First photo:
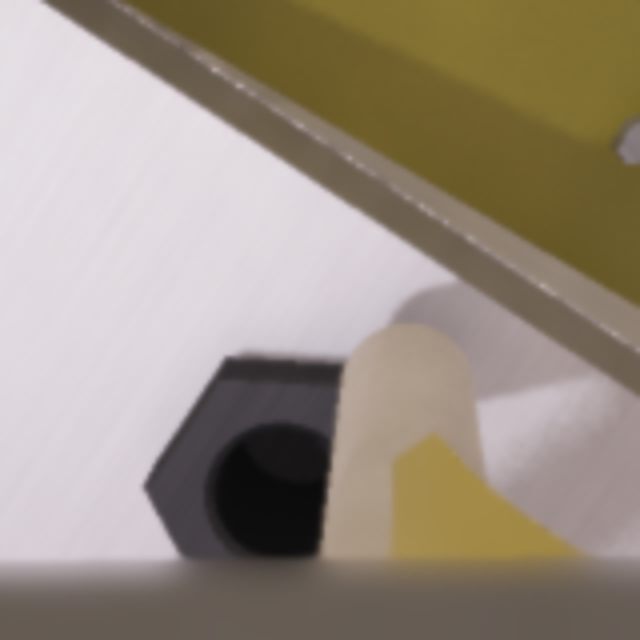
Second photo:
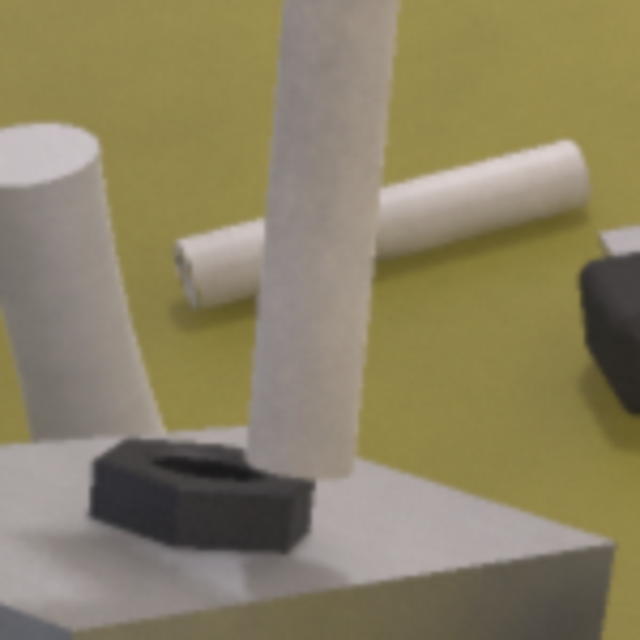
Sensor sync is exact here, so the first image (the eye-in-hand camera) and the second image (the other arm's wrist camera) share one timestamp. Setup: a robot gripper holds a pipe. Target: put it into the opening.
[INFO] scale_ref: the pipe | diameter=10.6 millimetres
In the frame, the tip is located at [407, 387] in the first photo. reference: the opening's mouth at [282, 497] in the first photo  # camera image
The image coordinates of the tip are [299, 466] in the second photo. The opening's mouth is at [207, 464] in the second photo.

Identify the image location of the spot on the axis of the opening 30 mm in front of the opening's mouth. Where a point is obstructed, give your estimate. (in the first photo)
[248, 629]

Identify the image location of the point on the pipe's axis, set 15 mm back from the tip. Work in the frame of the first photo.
[408, 441]

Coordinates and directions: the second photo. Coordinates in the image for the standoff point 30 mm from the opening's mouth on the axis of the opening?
[237, 174]

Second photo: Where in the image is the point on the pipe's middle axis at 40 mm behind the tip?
[336, 57]

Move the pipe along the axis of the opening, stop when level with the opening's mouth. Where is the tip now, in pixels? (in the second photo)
[295, 502]

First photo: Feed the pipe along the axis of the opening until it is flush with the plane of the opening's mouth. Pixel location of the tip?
[407, 376]

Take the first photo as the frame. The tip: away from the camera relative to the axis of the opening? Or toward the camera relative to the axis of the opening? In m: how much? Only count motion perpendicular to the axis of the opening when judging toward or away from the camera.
Toward, 0.012 m

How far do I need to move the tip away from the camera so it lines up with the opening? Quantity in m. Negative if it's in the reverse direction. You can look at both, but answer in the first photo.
0.012

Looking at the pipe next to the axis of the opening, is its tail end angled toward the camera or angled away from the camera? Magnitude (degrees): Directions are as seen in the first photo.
Away, 1.1°

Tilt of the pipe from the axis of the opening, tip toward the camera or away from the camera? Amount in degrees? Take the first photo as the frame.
Toward, 1.1°

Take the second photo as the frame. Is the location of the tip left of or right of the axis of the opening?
Right

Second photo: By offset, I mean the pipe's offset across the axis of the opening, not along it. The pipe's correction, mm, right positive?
-9 mm

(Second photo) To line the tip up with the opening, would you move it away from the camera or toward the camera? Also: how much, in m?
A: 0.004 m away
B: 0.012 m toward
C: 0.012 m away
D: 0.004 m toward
C

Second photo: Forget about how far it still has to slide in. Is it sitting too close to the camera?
Yes

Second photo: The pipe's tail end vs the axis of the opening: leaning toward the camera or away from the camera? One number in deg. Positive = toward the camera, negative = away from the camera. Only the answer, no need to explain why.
0.7

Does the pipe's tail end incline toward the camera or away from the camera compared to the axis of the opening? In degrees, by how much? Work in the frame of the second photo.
Toward, 0.7°
